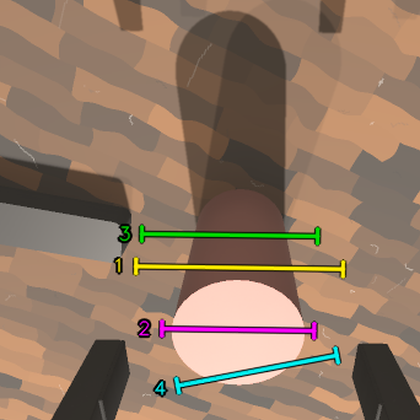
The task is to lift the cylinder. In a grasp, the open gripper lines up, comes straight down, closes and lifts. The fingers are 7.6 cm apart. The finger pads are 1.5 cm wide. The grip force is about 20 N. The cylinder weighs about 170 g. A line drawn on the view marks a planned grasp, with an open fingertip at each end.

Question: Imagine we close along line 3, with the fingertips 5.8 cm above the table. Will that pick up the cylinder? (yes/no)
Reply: no
